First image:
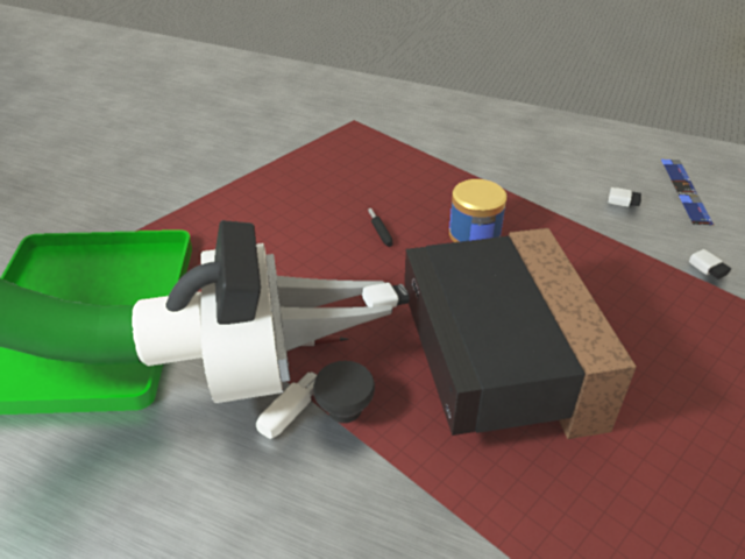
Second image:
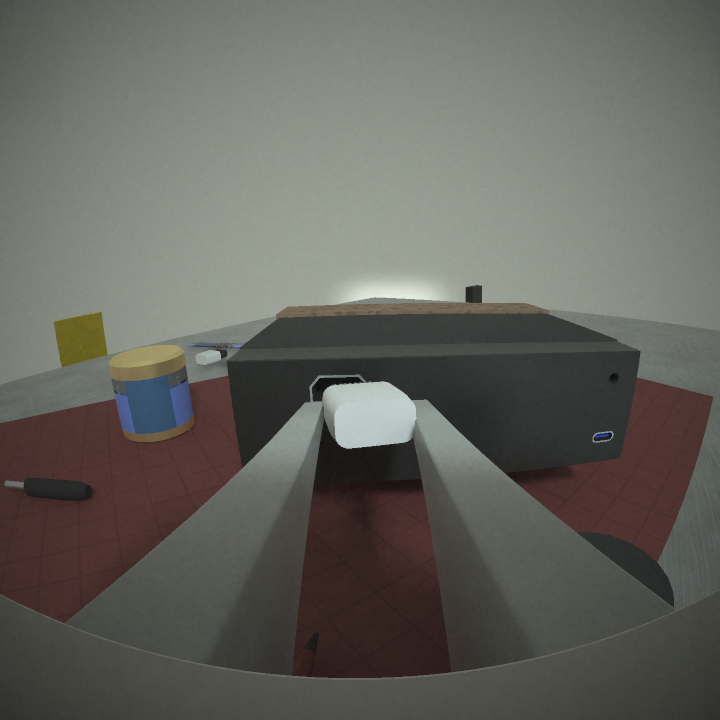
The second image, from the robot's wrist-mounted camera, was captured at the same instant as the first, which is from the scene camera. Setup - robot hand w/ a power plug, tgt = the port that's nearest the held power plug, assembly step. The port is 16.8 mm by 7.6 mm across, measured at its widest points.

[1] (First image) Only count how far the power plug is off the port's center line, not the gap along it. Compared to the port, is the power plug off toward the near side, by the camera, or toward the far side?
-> Toward the near side, 4.0 mm.

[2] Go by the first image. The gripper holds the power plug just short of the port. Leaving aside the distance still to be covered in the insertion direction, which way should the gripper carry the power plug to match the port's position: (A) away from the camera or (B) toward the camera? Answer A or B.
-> A

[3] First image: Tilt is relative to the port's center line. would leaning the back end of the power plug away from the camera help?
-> yes

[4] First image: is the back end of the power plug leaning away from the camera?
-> no

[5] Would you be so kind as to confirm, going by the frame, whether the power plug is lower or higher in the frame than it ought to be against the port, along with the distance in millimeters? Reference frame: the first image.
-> Lower, 1.8 mm

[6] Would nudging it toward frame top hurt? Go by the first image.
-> No

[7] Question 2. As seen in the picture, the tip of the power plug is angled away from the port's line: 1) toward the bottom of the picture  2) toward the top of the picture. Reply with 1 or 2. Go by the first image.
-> 2

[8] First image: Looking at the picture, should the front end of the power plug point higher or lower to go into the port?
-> lower

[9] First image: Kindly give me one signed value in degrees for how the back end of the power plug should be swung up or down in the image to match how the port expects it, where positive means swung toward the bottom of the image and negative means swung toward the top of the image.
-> -2°
